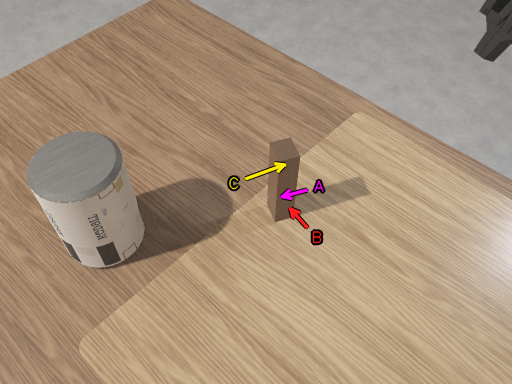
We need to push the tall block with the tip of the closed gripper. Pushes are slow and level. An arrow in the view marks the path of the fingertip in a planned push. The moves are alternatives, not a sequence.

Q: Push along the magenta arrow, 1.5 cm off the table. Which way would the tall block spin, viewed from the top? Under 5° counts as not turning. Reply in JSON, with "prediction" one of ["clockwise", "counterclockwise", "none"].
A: {"prediction": "counterclockwise"}

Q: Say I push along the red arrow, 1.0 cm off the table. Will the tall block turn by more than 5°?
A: Yes

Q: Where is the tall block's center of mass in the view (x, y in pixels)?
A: (282, 182)
